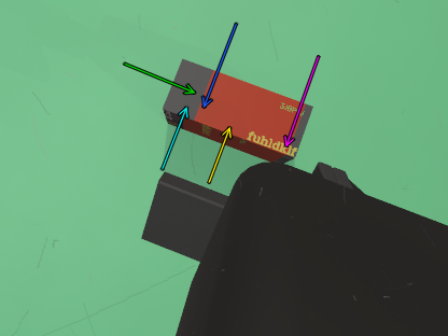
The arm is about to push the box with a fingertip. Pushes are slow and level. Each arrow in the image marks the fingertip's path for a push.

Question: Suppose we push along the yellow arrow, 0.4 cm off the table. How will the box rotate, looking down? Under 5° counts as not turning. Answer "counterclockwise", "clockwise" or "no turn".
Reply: no turn
